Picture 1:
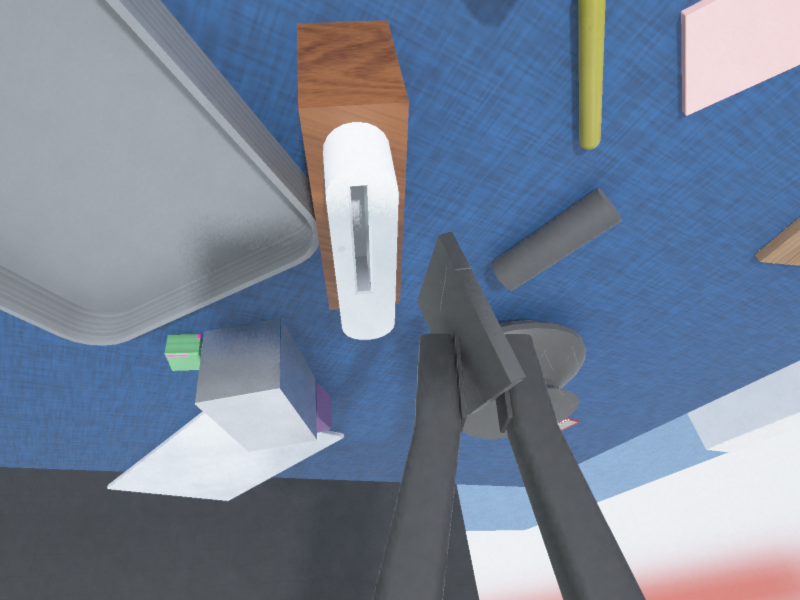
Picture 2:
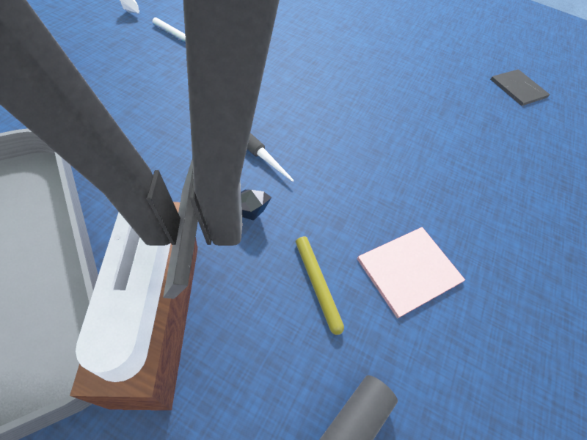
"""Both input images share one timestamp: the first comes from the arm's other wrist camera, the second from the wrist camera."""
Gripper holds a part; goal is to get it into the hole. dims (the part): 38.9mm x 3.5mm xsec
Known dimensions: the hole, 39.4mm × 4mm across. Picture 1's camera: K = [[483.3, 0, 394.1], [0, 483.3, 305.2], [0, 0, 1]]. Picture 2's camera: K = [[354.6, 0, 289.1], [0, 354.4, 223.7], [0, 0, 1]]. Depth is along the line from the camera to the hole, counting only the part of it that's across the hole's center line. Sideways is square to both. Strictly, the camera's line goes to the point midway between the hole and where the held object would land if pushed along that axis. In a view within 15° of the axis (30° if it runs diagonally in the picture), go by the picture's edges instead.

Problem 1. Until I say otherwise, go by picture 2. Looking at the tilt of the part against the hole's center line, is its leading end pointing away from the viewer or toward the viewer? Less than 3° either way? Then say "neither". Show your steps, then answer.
Leading end at (178,241)
30 mm back along its center line: (189,216)
If it were straight, that would be at (163,187)
The difference has a component of 31.0 px toward the viewer
At about 2.97 px/mm, that's 31.0 / 2.97 = 10.4 mm
Its tail end leans asin(10.4 / 30) = 20° that way, so its leading end points away from the viewer
=> Away
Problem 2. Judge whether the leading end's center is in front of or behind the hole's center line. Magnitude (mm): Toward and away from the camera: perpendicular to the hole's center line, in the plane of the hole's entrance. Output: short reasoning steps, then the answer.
Picture 2: leading end at (178,241), hole at (133,238)
Picture 1: leading end at (431,270), hole at (362,246)
Let g be the gap along the axis, d the offset away from picture 2's camera, and s the offset to the right in picture 2
s ≈ 13.7 mm
In picture 2 it looks -7.0 mm out along the axis: 0.56 g + 0.83 d - 0.07 s = -7.0
In picture 1 it looks 8.3 mm out along the axis: 0.73 g - 0.62 d - 0.29 s = 8.3
Solving: g = 6.8 mm, d = -11.8 mm
=> 11.8 mm in front
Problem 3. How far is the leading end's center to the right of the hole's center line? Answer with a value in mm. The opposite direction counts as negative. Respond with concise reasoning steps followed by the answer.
Leading end at (178,241), hole at (133,238)
Gap along the axis ≈ 6.9 mm
Pushed straight in, it lands at (180,251)
Its miss has a component of 40.3 px to the right
Scale that way ≈ 2.94 px/mm
Offset = 40.3 / 2.94 = 13.7 mm
=> 13.7
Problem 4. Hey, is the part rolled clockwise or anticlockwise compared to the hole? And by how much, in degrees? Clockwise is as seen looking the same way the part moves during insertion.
0°
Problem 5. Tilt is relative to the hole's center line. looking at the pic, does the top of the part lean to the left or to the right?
right
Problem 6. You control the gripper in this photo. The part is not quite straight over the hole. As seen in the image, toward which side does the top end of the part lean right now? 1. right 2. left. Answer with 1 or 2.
1
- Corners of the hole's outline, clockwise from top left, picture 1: (350,188), (367,186), (371,292), (357,293)
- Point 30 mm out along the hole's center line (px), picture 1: (373,343)
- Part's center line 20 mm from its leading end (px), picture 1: (463,338)
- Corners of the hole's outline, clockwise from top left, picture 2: (139,195), (150,195), (125,289), (112,289)
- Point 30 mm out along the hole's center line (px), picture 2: (108,186)
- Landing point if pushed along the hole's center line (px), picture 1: (427,251)
